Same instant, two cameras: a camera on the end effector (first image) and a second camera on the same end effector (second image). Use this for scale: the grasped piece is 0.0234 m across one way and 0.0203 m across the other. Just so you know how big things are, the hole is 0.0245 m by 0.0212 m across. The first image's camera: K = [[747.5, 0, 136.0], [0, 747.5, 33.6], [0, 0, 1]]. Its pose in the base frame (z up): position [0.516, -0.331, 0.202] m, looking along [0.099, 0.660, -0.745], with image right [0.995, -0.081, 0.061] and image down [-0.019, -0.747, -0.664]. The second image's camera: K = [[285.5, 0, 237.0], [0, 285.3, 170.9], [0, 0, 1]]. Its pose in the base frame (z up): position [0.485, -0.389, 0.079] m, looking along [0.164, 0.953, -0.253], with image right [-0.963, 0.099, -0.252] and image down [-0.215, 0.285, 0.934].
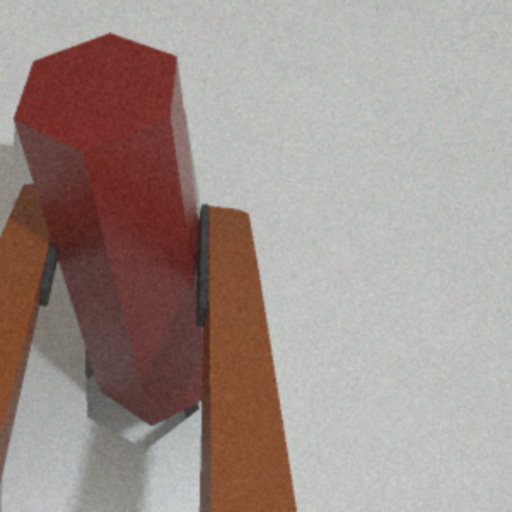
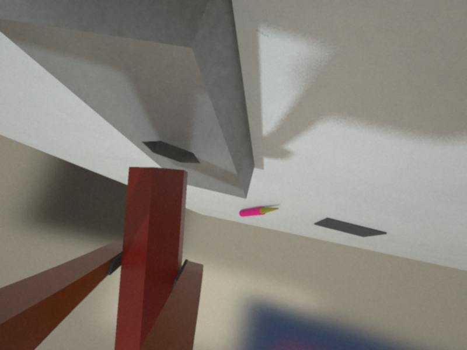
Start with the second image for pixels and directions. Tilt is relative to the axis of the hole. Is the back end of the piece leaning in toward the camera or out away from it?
away

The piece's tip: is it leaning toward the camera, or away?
toward

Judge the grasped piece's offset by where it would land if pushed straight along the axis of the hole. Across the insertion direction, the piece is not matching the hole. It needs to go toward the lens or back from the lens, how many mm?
Toward the lens, 1.4 mm.

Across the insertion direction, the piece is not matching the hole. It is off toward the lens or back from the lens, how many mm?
Back from the lens, 1.4 mm.

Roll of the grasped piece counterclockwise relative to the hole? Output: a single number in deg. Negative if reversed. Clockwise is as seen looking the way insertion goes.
-11

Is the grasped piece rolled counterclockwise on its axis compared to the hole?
no

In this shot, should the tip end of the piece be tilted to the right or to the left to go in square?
It should be tilted to the right.

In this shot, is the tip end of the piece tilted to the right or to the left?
It's tilted to the left.

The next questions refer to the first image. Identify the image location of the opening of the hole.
(141, 378)

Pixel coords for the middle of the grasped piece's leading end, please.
(157, 362)

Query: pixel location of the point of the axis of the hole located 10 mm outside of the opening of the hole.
(144, 361)

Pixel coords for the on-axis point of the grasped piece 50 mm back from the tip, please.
(118, 181)

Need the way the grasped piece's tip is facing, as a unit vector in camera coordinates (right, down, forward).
[0.13, 0.79, 0.60]

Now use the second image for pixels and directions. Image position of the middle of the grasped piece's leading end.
(160, 169)

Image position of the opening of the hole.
(172, 152)

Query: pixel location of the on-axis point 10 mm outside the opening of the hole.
(164, 176)

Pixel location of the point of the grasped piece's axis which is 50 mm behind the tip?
(150, 300)

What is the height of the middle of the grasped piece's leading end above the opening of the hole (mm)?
7.6 mm

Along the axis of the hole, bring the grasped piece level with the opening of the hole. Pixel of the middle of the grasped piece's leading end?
(166, 151)

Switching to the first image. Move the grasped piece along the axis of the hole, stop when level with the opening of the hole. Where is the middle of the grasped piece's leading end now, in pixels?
(154, 375)
